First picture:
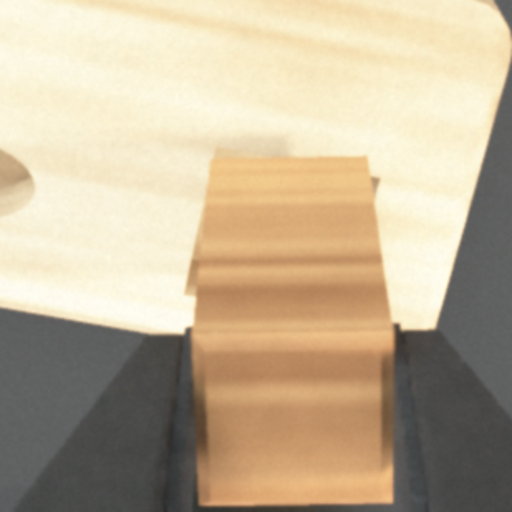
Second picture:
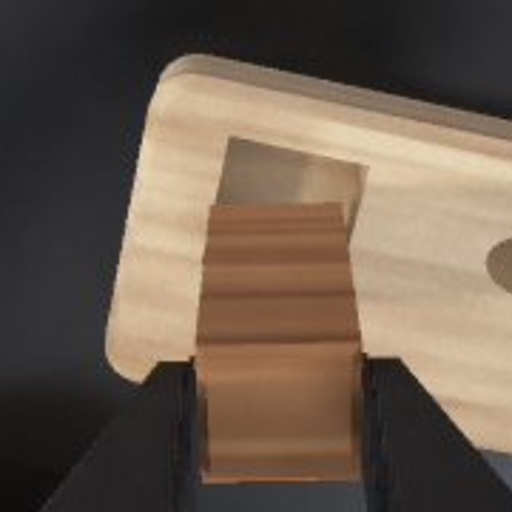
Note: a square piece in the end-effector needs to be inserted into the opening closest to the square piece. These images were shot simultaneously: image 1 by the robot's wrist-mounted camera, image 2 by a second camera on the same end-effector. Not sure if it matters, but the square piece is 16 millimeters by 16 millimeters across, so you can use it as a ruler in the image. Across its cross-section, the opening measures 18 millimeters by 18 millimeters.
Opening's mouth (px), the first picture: [280, 237]
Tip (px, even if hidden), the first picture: [290, 224]
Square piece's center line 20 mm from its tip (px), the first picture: [292, 321]
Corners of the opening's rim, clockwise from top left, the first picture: [215, 146], [380, 177], [342, 324], [183, 295]
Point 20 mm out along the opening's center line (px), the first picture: [286, 332]
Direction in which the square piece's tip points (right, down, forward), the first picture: [0.01, -0.32, 0.95]
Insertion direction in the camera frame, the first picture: [-0.02, -0.32, 0.95]
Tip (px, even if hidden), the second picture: [276, 259]
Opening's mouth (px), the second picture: [284, 215]
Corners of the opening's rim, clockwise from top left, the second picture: [229, 135], [370, 165], [336, 291], [201, 263]
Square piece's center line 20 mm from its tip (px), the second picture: [278, 337]
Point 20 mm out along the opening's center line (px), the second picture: [282, 285]
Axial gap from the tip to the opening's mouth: 4.8 mm
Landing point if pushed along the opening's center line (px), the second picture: [277, 243]
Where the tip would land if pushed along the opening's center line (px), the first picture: [288, 204]

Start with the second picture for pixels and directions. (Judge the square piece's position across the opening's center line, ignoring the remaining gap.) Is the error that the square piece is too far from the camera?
Yes

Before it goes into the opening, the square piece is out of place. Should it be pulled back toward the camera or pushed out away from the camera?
Pulled back

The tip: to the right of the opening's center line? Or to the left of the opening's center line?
Left

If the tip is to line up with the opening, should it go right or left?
Right

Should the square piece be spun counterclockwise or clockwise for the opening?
Clockwise
